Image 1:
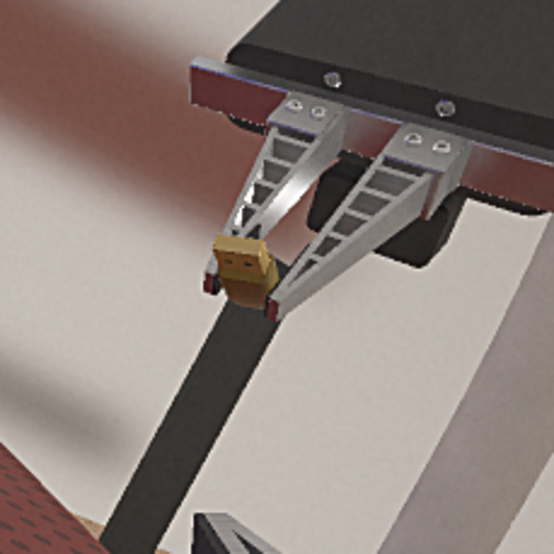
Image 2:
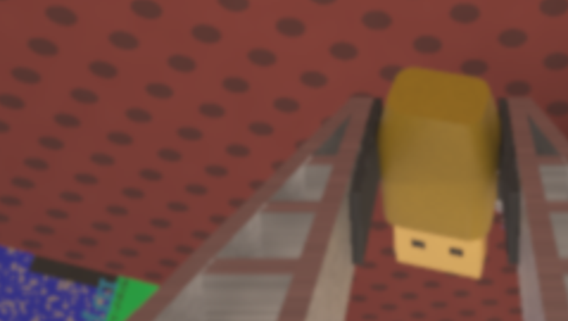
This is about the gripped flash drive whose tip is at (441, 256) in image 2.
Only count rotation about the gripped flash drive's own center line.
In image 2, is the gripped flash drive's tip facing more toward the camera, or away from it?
away
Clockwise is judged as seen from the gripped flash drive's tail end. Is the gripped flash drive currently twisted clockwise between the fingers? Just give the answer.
yes
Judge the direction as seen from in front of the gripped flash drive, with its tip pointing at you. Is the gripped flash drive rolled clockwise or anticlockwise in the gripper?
anticlockwise
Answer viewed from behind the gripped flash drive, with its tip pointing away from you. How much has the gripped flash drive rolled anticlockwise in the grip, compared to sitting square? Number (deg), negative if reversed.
-12.8
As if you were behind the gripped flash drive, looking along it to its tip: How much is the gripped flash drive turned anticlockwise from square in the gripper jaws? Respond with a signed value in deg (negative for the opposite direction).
-12.8
